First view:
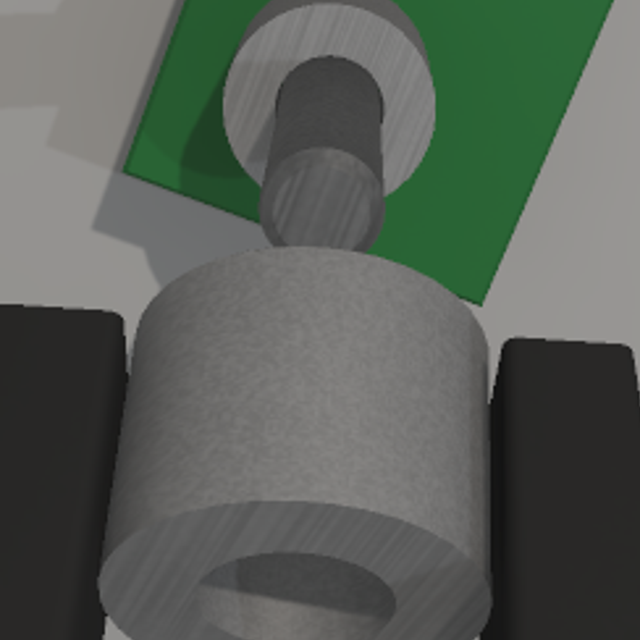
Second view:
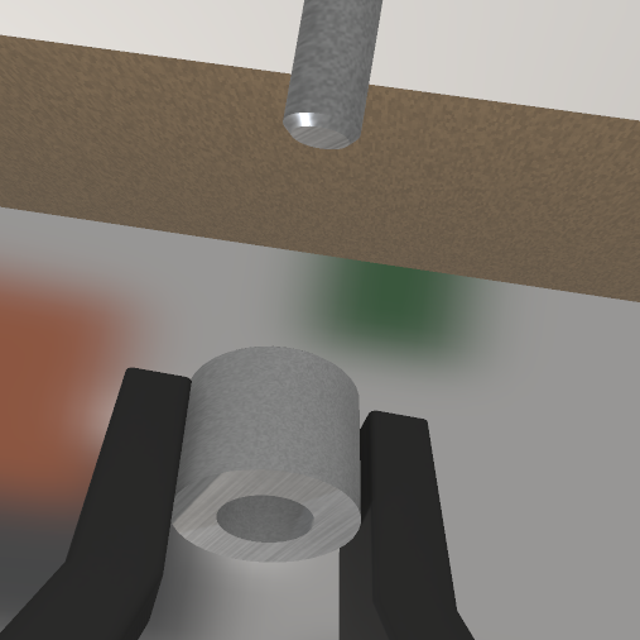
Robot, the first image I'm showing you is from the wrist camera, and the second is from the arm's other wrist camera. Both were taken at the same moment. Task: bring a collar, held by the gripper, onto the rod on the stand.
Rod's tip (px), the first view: [321, 213]
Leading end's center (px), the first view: [312, 354]
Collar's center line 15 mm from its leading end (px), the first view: [299, 554]
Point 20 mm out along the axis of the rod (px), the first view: [316, 284]
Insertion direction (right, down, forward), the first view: [-0.04, -0.28, 0.96]
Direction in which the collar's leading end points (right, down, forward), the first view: [0.01, -0.77, 0.64]
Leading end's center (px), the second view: [273, 399]
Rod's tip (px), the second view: [320, 138]
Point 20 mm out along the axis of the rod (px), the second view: [296, 276]
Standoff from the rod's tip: 3.73 cm
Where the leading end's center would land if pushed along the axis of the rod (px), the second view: [318, 139]
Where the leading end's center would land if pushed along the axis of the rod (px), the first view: [323, 205]
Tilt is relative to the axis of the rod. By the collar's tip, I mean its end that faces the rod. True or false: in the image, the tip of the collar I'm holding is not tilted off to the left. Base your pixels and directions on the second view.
False
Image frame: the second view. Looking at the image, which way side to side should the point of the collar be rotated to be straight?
Right
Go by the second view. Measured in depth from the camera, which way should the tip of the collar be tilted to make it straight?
Toward the camera
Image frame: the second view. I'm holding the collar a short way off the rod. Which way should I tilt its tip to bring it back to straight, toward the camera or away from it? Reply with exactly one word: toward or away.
toward
